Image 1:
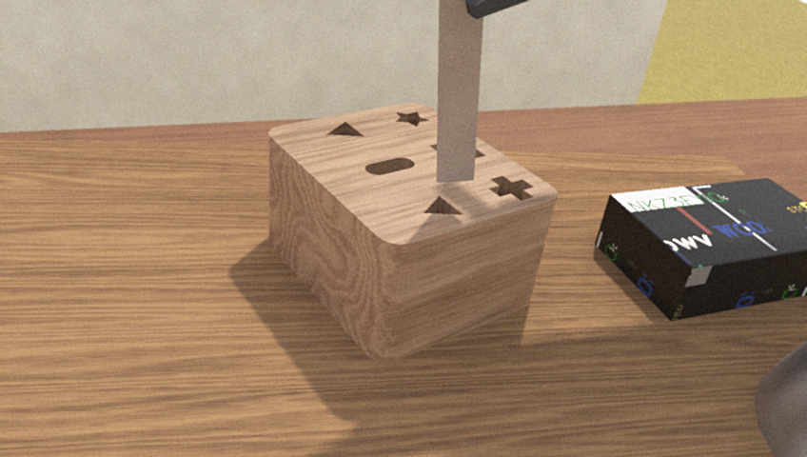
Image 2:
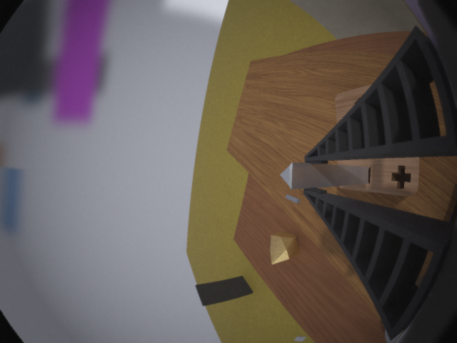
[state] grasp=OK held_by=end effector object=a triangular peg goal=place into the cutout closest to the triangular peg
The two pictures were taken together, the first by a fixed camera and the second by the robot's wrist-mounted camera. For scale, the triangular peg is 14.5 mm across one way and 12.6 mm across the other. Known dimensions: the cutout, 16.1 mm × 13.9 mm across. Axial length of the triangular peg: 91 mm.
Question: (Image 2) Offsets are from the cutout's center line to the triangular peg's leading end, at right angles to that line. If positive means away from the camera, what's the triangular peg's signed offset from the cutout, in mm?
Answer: -3 mm
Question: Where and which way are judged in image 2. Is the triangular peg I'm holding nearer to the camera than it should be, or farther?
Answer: It's nearer than it should be.
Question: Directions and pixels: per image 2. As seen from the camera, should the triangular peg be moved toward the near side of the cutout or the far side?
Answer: far
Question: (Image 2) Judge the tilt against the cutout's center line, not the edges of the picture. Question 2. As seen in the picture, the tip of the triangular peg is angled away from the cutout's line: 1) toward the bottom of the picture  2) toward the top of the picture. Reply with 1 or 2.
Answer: 2
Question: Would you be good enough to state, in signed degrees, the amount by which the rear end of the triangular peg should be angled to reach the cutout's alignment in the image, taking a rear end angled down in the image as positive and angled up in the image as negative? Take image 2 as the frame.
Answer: -4°
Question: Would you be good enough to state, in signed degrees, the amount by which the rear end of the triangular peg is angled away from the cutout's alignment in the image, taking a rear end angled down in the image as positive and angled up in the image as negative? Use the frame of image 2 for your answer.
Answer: +4°
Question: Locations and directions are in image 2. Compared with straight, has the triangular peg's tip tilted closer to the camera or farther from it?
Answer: Closer to the camera.
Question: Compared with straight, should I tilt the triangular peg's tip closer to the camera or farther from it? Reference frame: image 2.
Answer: Farther from the camera.
